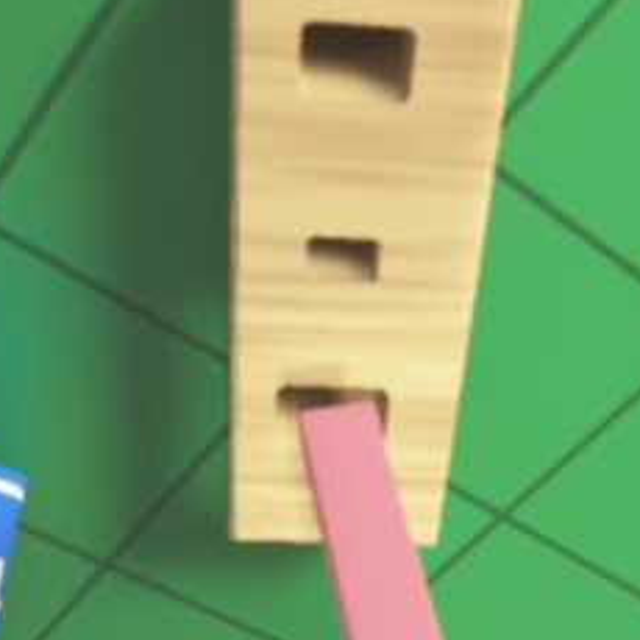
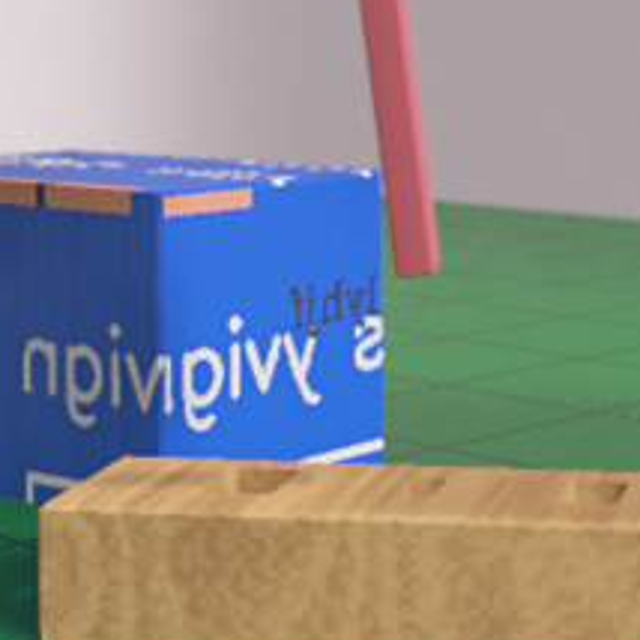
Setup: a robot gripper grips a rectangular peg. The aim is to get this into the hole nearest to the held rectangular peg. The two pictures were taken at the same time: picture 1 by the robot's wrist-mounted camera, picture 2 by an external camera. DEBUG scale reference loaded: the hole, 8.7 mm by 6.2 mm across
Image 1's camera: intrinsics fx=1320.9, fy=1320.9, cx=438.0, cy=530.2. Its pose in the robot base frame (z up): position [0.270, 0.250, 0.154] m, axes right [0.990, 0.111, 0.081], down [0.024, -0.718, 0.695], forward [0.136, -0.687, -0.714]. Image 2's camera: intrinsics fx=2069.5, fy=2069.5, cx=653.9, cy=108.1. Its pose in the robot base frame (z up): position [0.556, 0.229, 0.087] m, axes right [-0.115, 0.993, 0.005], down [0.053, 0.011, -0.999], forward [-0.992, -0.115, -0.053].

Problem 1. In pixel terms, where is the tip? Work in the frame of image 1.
x=336, y=422
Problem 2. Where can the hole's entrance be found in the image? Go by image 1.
x=342, y=259
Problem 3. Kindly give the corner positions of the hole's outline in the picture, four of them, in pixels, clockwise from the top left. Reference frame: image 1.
x=307, y=234, x=381, y=239, x=377, y=283, x=304, y=280
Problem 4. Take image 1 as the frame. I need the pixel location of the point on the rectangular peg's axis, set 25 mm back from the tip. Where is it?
x=385, y=616
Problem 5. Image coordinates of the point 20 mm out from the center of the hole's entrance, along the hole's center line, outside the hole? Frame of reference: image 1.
x=348, y=361
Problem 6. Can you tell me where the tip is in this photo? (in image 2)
x=418, y=269
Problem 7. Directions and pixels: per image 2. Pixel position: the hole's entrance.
x=419, y=486
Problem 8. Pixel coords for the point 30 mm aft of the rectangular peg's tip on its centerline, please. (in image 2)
x=390, y=56
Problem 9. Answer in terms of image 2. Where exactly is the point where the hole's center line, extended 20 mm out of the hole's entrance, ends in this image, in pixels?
x=419, y=342
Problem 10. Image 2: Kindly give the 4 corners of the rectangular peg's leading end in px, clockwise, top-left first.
x=405, y=264, x=437, y=261, x=431, y=275, x=399, y=278
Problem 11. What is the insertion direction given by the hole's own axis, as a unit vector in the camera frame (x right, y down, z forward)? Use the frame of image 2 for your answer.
[-0.01, 1.00, 0.05]
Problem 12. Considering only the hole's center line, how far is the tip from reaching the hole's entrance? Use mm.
29.8 mm
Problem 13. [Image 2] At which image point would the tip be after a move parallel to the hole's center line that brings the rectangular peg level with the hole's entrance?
x=418, y=483
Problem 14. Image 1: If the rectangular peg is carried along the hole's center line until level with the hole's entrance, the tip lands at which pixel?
x=329, y=262
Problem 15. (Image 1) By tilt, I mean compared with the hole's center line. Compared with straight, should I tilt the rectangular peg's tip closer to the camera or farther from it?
Farther from the camera.
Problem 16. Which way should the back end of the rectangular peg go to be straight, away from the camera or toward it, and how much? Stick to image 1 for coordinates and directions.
Toward the camera, 6 degrees.
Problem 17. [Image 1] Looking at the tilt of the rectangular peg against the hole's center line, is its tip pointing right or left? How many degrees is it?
left, 9 deg
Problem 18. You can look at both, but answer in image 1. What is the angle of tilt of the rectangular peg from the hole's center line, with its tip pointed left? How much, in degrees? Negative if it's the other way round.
9
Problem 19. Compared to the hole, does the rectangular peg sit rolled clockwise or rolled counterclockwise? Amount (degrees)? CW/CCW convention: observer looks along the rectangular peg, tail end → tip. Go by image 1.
counterclockwise, 6 deg
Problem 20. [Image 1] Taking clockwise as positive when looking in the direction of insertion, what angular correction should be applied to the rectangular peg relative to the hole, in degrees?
6°
